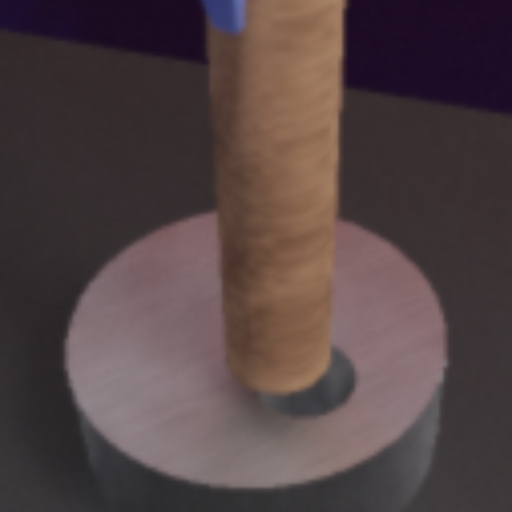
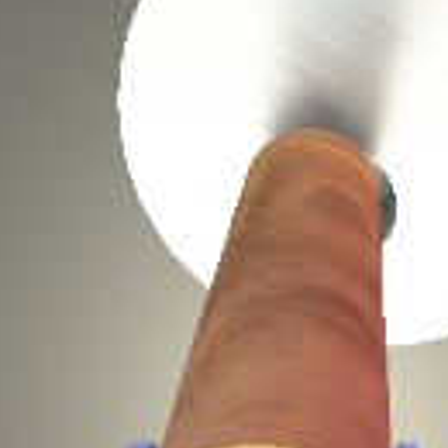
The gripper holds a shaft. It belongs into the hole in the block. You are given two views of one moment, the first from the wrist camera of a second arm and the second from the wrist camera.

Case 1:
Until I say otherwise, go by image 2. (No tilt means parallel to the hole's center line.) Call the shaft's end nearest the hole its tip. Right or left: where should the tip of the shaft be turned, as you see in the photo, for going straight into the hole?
right
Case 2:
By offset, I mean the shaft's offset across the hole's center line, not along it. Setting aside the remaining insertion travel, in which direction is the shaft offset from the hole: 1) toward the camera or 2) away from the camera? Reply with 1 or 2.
1
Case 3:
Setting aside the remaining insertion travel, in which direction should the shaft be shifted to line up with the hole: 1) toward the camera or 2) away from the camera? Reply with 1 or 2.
2
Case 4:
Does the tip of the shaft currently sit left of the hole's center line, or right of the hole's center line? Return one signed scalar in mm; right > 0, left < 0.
-4.7
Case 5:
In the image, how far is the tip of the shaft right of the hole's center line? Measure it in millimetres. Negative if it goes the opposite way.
-4.7
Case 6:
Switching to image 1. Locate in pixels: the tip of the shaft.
(277, 354)
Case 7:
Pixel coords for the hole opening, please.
(304, 377)
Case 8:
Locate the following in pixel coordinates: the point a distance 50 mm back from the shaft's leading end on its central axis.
(276, 200)
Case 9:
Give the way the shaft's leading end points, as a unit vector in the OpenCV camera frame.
[0.04, 0.67, 0.74]
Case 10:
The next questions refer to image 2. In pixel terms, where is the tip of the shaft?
(311, 194)
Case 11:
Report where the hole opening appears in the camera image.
(332, 206)
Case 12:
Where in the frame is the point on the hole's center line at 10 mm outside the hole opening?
(328, 223)
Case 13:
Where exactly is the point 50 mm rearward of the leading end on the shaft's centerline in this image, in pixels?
(297, 298)
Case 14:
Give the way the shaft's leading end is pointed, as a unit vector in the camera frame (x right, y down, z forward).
[-0.06, -0.23, 0.97]
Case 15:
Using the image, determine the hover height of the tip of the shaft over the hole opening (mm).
9.5 mm
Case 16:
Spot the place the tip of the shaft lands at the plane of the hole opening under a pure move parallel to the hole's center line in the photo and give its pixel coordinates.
(314, 179)
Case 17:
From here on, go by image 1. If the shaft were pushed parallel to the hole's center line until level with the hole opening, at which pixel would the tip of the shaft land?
(278, 378)
